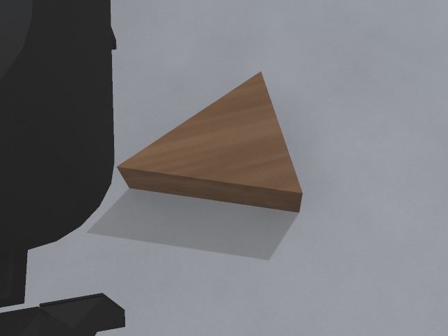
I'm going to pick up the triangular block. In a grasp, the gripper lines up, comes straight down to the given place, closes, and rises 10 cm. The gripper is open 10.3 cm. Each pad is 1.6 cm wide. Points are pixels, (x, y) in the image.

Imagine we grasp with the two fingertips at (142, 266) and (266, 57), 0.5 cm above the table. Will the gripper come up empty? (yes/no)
no
